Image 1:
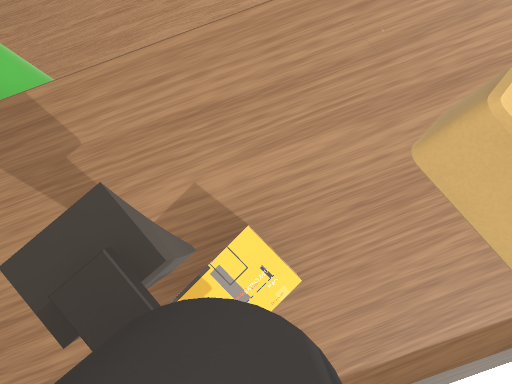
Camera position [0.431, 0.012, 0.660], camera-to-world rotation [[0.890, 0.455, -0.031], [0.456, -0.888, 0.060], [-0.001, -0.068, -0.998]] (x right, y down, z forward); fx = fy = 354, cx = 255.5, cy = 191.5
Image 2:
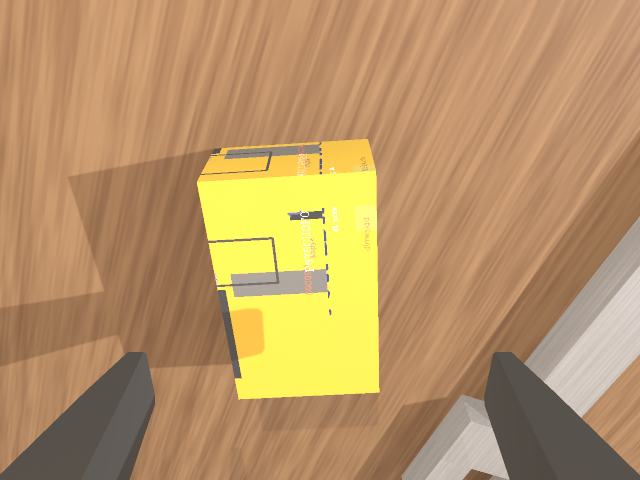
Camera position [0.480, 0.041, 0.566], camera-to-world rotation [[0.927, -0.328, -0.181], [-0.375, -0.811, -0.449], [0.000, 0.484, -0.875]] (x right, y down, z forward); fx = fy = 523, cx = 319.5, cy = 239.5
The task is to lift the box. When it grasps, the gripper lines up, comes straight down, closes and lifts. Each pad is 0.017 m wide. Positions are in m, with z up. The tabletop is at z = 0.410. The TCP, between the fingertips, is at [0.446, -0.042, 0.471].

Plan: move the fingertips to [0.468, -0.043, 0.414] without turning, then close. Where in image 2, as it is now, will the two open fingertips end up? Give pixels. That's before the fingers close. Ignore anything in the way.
[256, 237] and [503, 237]

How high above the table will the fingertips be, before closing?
0.004 m

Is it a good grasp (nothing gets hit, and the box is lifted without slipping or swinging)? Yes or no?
No

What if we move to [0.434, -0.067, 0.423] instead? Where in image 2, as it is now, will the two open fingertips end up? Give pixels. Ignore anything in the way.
[196, 336] and [431, 336]
